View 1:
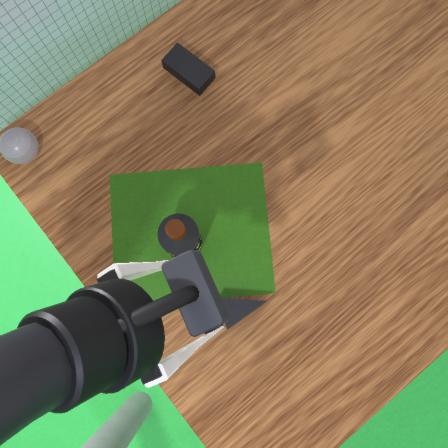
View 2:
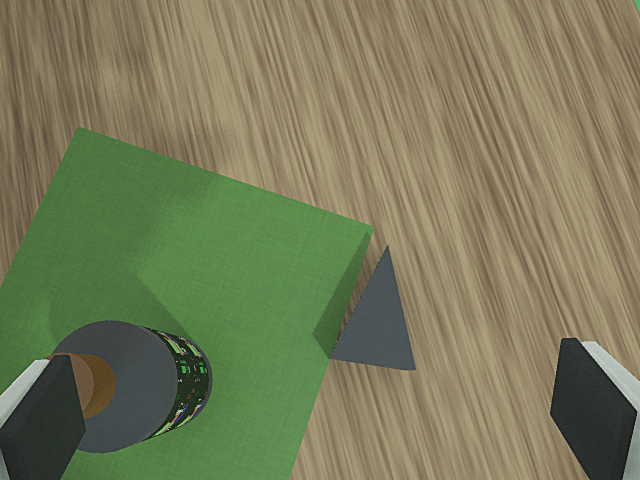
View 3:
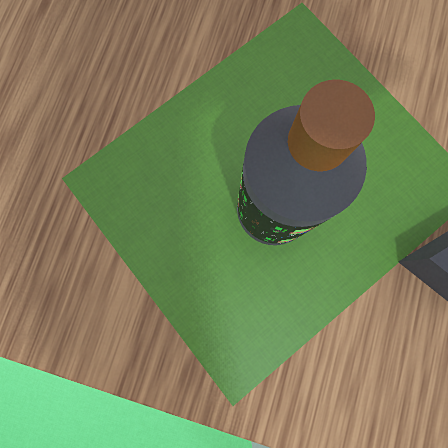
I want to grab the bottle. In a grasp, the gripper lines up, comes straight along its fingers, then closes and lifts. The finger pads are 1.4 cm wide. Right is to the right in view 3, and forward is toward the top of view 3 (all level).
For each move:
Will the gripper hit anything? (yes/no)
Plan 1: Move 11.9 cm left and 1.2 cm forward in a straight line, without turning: no
